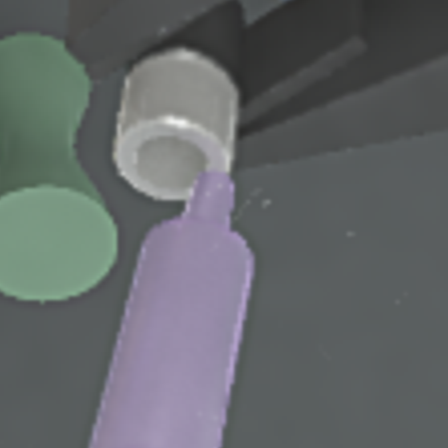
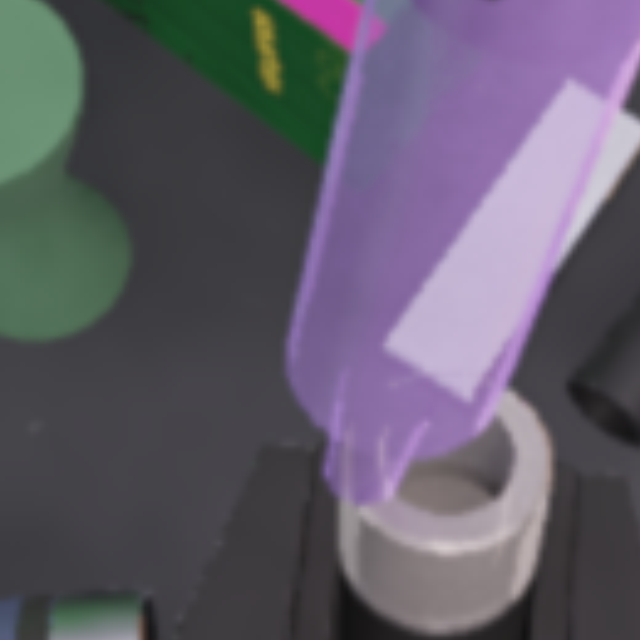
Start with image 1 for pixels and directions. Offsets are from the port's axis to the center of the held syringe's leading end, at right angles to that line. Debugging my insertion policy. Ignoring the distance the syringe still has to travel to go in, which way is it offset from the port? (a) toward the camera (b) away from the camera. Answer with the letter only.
b
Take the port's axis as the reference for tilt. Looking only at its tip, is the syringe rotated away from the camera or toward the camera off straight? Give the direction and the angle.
Away from the camera, 7.0°
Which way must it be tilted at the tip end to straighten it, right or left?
left
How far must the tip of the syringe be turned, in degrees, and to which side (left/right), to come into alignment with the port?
4.3 degrees, left
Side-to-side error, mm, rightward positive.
5 mm
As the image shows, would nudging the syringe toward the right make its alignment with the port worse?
Yes
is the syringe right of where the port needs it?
yes
